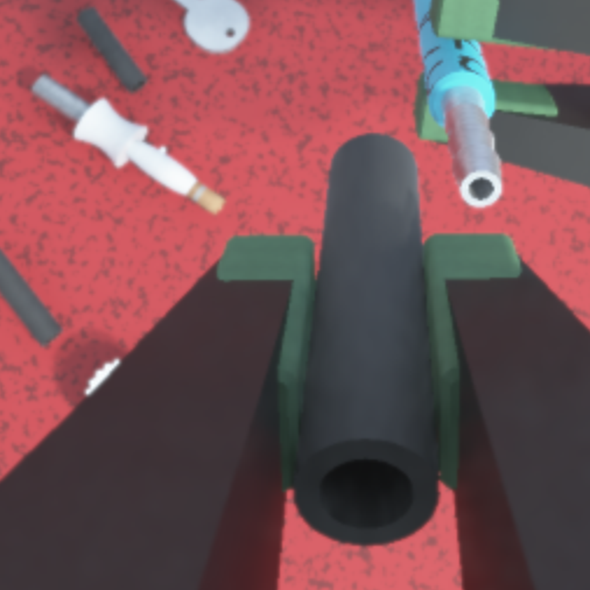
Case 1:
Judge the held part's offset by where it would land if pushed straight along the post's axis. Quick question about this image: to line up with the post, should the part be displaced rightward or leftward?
It should be displaced rightward.

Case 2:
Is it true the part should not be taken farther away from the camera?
No
